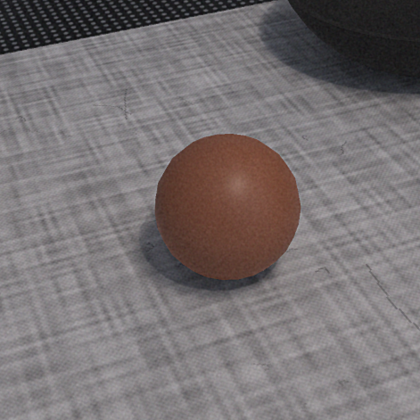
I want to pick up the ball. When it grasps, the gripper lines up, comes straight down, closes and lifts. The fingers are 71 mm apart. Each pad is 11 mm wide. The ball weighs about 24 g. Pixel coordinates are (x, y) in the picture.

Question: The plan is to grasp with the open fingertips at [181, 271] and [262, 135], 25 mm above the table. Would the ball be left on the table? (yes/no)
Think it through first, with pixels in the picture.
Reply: Way in: clear.
The fingers overlap it by 18 mm from their tips.
Width at the pads: 41 mm
Once gripped, the pads press on it about 10° from head-on.
Weight: about 24 g
Center of mass: [227, 206], 1 mm horizontally from the middle of where it's gripped
The pads can hold that.
Answer: no
